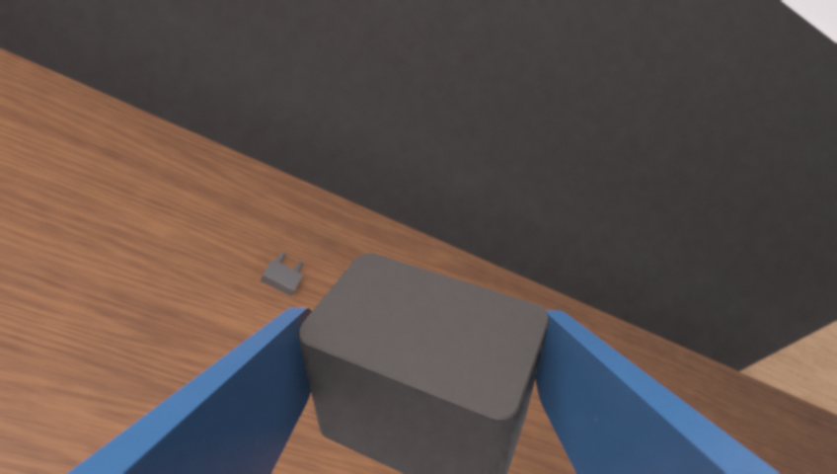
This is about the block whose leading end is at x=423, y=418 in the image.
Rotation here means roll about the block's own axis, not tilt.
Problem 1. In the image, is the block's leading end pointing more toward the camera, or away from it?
away
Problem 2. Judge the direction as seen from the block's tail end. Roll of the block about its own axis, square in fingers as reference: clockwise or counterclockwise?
clockwise
